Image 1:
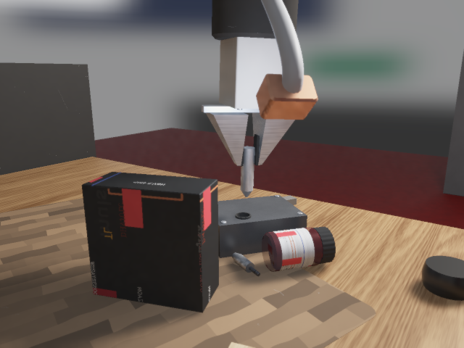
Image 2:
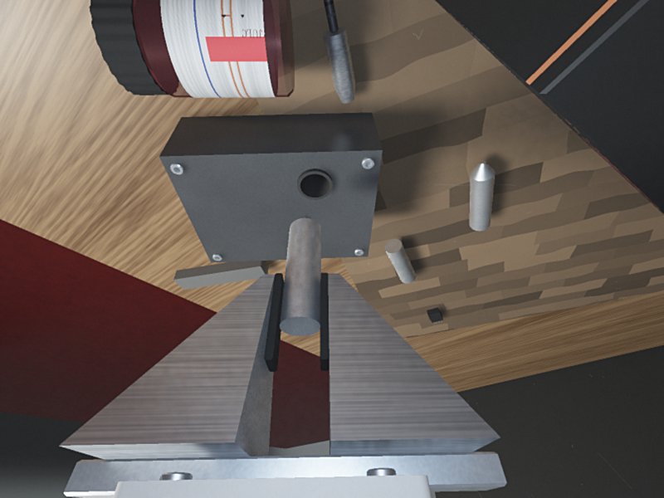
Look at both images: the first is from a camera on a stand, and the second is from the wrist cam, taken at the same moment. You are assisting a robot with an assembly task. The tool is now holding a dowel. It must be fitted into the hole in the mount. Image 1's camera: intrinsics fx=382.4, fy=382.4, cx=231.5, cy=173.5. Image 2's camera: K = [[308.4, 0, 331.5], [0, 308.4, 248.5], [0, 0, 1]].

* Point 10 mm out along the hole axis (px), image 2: [315, 201]
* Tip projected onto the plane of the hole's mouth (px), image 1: [246, 213]
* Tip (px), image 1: [246, 196]
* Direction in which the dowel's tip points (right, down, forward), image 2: [-0.02, -0.74, 0.67]
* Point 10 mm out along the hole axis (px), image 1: [243, 205]
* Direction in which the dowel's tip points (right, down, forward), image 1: [-0.03, 0.96, 0.27]
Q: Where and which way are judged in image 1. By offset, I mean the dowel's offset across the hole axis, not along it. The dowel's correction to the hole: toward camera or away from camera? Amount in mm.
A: Toward camera, 2.7 mm.
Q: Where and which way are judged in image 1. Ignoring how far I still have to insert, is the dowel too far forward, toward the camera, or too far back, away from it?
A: It's too far back.
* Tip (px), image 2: [306, 216]
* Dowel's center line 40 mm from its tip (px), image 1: [248, 157]
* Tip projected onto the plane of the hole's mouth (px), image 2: [306, 189]
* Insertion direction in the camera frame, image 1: [0.00, 0.97, 0.25]
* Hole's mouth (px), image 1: [243, 214]
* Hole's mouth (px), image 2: [314, 186]
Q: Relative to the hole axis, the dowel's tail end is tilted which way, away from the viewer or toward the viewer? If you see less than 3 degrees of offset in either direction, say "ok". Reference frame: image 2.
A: ok
